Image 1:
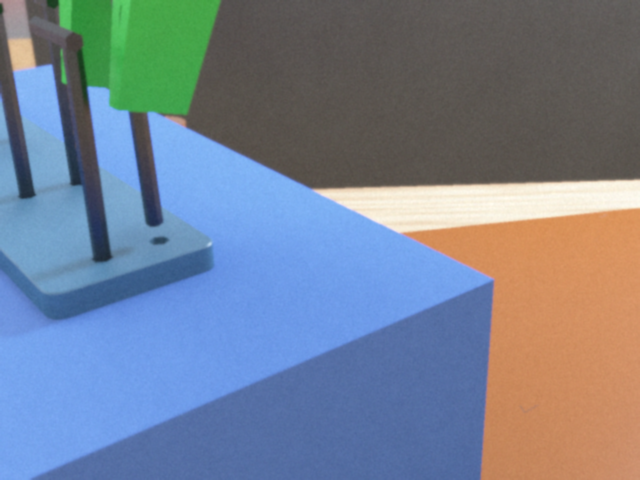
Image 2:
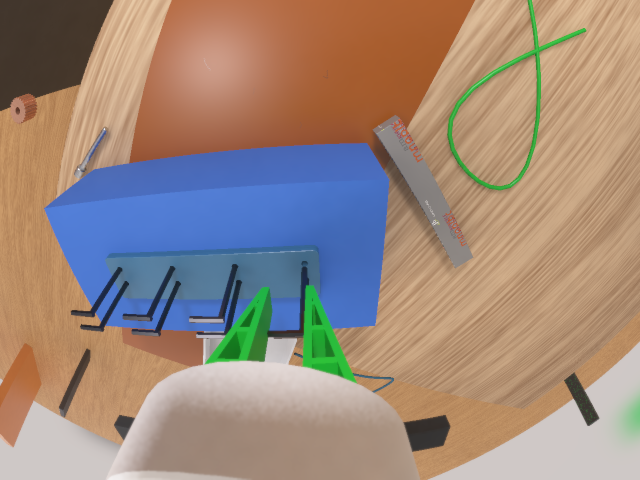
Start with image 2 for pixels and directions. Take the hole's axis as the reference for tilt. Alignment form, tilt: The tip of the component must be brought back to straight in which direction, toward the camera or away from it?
The tip must be brought back 2° away from the camera.
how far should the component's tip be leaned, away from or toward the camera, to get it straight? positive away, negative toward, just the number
+2°
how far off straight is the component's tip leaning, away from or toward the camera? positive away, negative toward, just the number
-2°
